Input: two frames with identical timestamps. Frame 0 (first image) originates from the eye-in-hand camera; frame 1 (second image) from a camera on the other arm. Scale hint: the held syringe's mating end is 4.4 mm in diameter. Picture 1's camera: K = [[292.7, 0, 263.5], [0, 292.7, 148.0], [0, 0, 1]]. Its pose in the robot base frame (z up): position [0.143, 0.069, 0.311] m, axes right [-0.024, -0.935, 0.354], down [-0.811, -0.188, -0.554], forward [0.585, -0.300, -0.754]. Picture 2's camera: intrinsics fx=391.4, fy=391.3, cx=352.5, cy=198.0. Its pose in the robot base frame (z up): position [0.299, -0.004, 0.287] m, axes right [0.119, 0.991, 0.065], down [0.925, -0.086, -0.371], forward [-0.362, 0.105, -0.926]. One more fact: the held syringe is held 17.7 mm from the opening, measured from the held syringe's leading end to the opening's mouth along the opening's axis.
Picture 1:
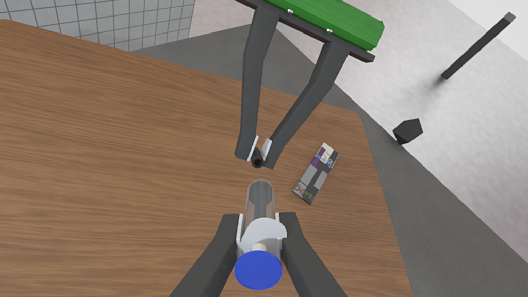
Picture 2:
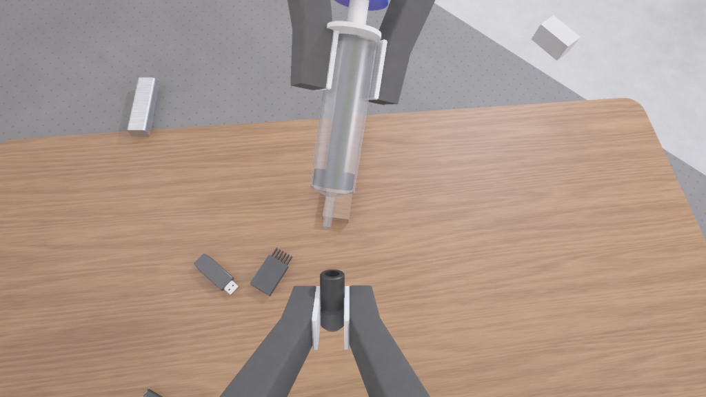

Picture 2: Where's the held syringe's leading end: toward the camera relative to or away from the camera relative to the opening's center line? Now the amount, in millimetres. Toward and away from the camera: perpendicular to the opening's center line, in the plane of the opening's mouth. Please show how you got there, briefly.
Picture 2: tip at [326, 227], opening at [332, 273]
Picture 1: tip at [261, 180], opening at [257, 162]
Let g be the gap along the axis, d the offset away from picture 2's camera, and s the offset to the right in picture 2
s ≈ -2.1 mm
In picture 2 it looks 18.7 mm out along the axis: 0.92 g + 0.39 d = 18.7
In picture 1 it looks -2.0 mm across the axis (right is positive): -0.6 d - 0.8 s = -2.0
Solving: g = 17.7 mm, d = 6.1 mm
=> 6.1 mm away
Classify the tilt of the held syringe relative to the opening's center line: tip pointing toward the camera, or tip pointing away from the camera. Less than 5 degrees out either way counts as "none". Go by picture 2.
none
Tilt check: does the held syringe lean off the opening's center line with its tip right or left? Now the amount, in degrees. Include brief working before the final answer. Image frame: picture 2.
Tip at [326, 227]
50 mm back along its center line: [344, 104]
If it were straight, that would be at [325, 102]
The difference has a component of 19.3 px right
At about 2.58 px/mm, that's 19.3 / 2.58 = 7.5 mm
Its back end leans asin(7.5 / 50) = 9° that way, so its tip points left
=> 9 degrees left
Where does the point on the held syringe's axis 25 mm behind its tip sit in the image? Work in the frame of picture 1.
[260, 197]
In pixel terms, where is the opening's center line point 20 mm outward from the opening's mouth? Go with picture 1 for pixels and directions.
[261, 173]
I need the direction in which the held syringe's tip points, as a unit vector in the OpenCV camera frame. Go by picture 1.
[0.01, -0.36, 0.93]
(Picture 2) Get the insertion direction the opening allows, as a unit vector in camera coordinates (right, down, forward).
[0.00, 0.98, 0.21]
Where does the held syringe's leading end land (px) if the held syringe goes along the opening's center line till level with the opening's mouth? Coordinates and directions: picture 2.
[327, 268]
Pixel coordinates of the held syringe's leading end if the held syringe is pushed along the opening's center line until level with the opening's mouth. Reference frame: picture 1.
[257, 170]
